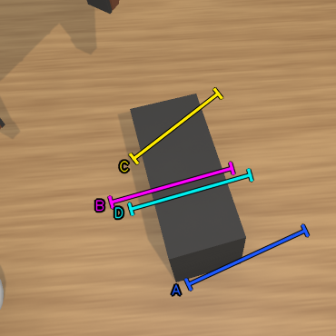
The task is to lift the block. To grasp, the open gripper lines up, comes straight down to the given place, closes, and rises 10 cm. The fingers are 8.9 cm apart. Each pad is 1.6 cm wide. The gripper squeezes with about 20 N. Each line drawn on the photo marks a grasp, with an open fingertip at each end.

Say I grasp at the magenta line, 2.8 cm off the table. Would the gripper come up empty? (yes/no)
no
